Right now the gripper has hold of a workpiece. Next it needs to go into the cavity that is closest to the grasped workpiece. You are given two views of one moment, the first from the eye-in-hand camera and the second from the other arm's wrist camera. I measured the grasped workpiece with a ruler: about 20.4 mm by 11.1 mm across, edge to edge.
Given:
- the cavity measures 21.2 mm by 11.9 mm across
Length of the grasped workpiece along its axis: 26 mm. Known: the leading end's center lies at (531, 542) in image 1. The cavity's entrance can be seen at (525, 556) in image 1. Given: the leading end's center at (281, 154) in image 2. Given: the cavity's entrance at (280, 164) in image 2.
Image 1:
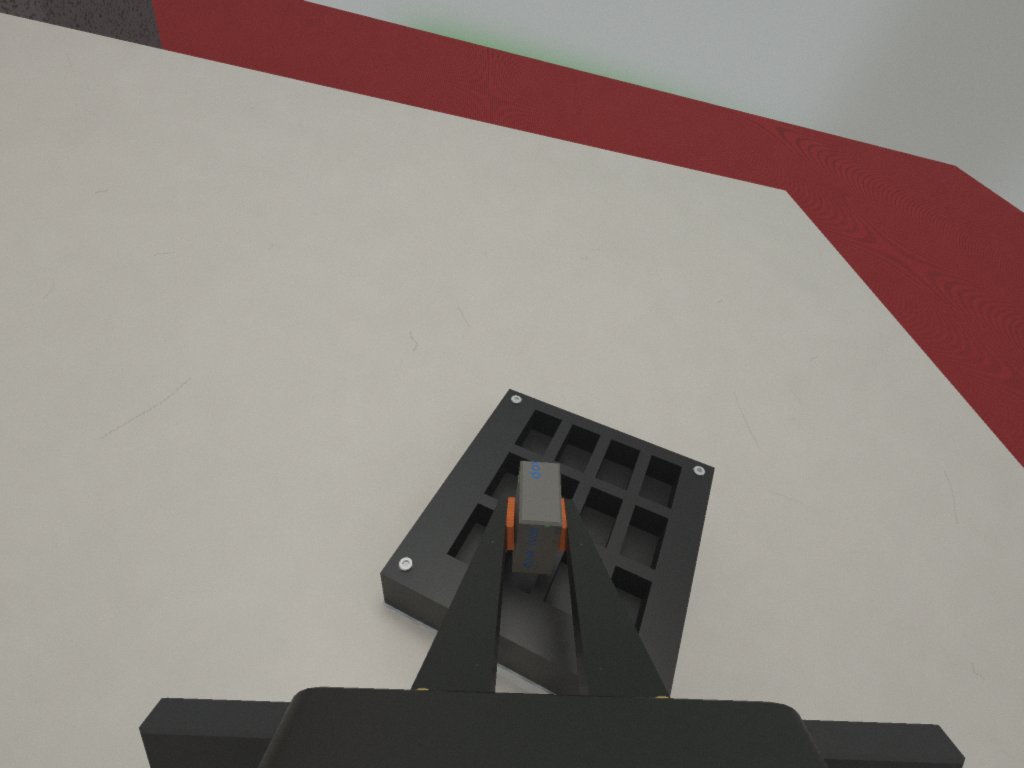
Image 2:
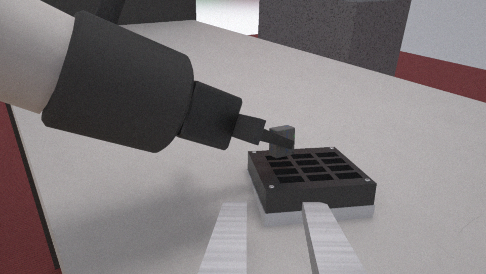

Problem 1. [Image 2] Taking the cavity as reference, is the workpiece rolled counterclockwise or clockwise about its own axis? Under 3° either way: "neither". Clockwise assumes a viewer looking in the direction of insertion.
counterclockwise
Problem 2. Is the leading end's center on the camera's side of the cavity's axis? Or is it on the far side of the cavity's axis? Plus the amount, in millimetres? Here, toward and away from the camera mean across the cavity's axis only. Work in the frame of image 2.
camera's side, 0.9 mm
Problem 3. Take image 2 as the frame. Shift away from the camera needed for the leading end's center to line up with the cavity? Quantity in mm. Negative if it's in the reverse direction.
0.9
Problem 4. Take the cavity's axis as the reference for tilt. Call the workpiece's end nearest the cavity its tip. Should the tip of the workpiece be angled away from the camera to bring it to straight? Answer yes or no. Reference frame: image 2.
yes
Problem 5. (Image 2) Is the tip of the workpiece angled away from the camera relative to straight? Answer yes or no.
no
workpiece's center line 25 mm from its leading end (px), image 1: (540, 492)
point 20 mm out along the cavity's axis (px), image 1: (533, 521)
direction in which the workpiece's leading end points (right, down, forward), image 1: [-0.07, 0.74, 0.67]
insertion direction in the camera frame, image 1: [-0.10, 0.73, 0.67]
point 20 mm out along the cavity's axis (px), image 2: (281, 143)
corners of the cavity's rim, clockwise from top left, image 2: (268, 162), (290, 161), (293, 166), (271, 167)
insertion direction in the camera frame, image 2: [0.00, 0.95, 0.32]
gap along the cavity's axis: 9.5 mm
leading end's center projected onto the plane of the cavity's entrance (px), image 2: (281, 164)
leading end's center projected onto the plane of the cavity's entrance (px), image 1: (527, 558)
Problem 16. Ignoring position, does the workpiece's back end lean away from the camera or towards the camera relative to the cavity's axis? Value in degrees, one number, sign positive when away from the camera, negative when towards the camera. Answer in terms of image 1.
0.3
